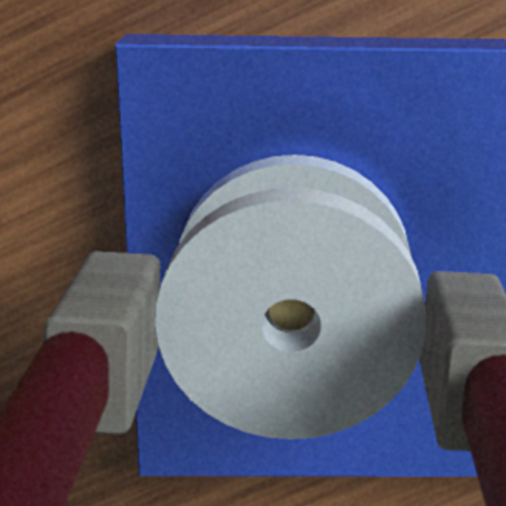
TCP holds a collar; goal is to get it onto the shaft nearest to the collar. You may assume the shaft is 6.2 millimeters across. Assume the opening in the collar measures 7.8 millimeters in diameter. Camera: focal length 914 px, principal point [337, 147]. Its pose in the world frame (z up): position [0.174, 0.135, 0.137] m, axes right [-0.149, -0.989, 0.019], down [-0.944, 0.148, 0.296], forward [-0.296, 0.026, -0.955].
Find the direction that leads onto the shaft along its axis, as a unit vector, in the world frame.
[0.00, 0.00, -1.00]
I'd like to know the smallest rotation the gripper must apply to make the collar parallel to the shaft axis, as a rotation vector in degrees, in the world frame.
[0, 2, 0]
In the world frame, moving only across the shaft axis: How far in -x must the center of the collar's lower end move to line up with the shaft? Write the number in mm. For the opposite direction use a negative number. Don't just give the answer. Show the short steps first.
Move right ≈ 0.0 mm, along [-0.22, -0.98, 0.00]
Move away from the camera ≈ 1.2 mm, along [-0.98, 0.22, 0.00]
x: 0.0 × -0.22 + 1.2 × -0.98 = -1.2 mm
Answer: 1.2
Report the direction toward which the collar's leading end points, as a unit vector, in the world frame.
[0.04, -0.01, -1.00]
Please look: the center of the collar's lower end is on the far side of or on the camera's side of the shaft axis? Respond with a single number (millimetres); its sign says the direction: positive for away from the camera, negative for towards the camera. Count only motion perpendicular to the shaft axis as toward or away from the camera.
-1.2
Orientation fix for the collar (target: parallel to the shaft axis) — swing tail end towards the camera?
Yes
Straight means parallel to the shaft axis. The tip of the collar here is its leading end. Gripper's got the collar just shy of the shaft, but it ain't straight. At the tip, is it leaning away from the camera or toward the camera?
Toward
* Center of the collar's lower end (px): [292, 307]
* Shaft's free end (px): [292, 309]
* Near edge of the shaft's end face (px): [293, 289]
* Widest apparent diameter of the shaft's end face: 45 px
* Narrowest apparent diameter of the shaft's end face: 41 px
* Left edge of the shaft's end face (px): [269, 308]
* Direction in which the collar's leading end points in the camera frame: [-0.02, -0.33, 0.94]
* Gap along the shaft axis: 1.8 mm
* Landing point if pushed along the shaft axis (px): [292, 302]
